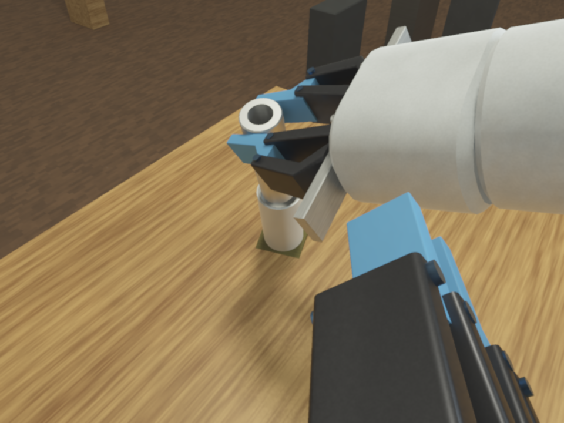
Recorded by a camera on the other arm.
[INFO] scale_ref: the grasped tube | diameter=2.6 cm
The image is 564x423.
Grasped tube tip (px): (278, 188)
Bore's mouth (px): (279, 190)
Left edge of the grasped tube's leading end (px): (261, 190)
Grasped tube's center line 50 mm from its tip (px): (268, 147)
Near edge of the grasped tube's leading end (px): (280, 203)
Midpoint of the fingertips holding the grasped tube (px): (251, 128)
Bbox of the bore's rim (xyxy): [260, 176, 297, 206]
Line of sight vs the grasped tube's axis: 32 degrees
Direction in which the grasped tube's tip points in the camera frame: [0.12, 0.47, 0.87]
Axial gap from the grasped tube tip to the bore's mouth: 3.7 mm
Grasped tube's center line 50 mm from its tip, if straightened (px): (273, 141)
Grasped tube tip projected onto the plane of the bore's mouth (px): (278, 191)
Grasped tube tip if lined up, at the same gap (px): (278, 187)
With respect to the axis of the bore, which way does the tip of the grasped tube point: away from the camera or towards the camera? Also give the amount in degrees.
Away, 5 degrees
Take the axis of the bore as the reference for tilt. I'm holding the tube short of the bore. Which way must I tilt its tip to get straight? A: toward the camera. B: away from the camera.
A
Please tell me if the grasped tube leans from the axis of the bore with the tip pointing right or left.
Right
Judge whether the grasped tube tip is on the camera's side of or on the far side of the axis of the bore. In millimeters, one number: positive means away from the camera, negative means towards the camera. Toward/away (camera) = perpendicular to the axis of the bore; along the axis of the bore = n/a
-0.3
